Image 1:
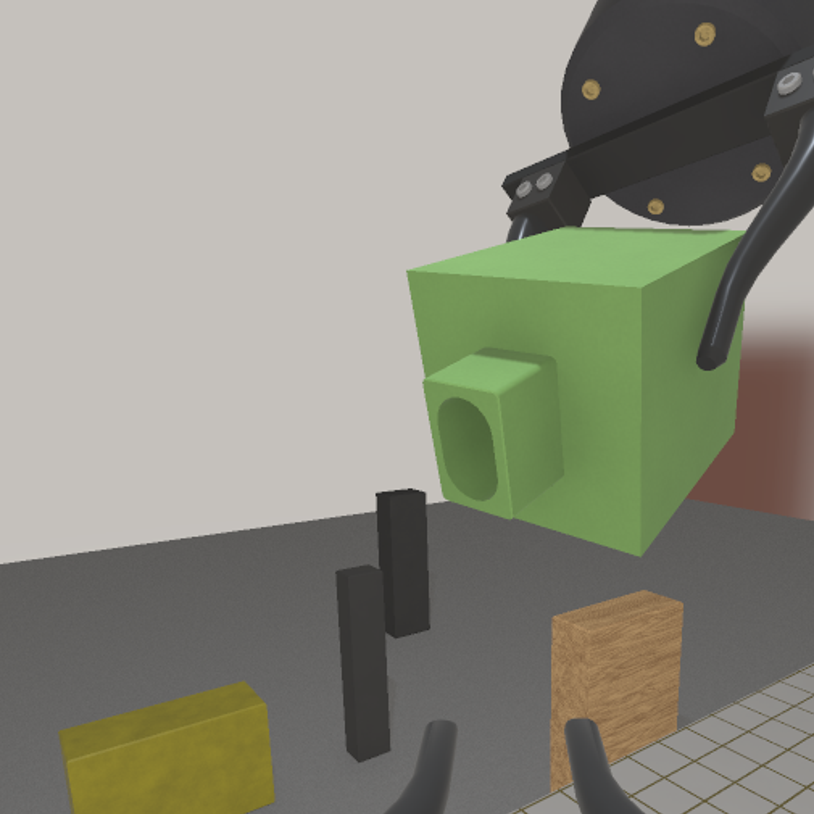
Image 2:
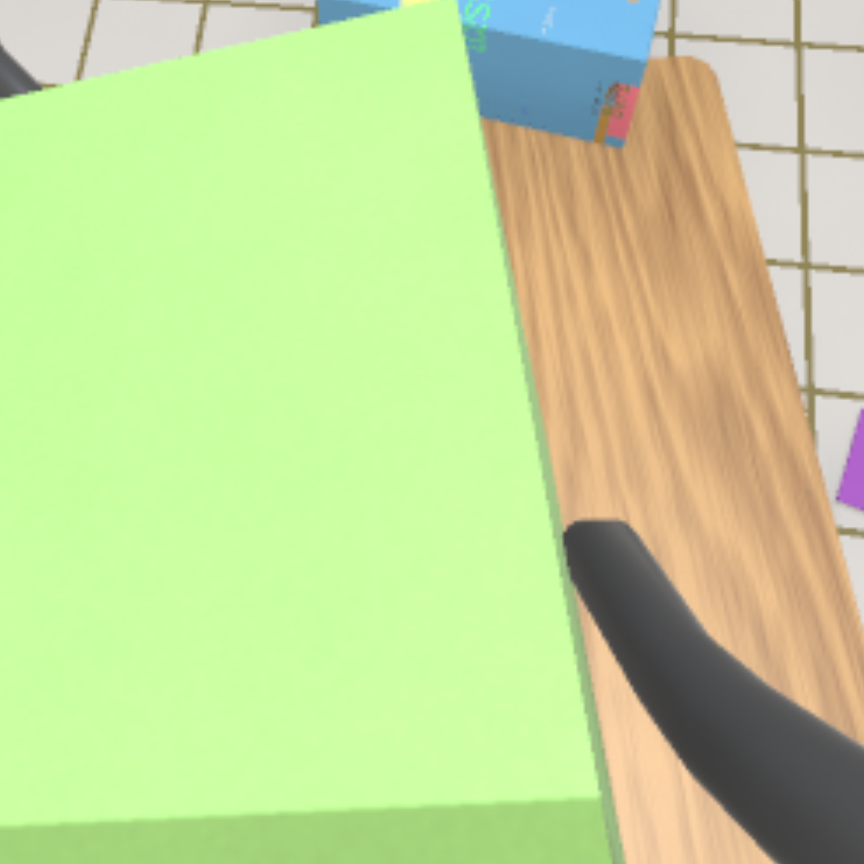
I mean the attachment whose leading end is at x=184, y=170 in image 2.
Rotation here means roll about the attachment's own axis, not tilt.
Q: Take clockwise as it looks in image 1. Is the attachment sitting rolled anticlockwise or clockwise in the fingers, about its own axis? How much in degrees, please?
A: clockwise, 15.4°
